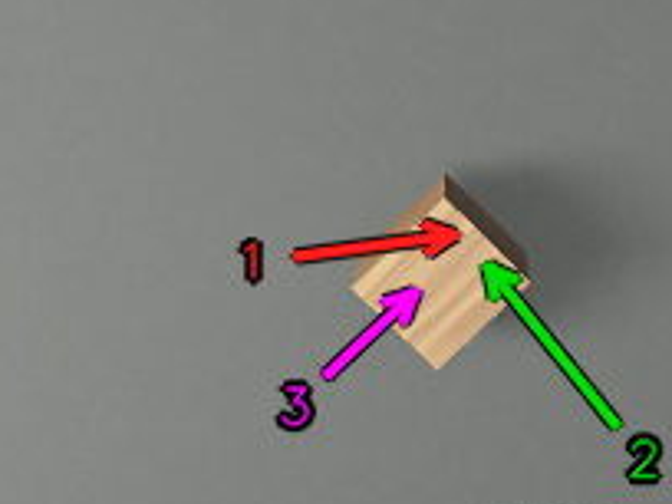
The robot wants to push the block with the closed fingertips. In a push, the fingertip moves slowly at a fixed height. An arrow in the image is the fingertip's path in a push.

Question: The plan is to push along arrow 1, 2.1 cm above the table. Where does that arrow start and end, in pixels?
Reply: From [297, 256] to [453, 235]

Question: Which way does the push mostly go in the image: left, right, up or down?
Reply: right

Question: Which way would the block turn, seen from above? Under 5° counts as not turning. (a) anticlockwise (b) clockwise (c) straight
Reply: b
